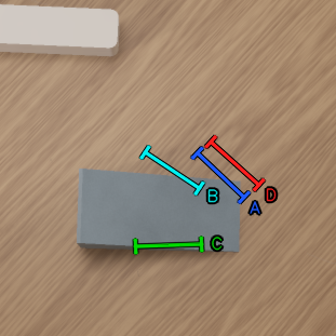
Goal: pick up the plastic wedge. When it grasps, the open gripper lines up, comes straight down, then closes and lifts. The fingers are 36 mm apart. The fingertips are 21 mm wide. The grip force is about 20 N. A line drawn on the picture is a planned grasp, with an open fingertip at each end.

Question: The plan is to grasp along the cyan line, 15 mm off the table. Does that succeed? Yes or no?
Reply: No
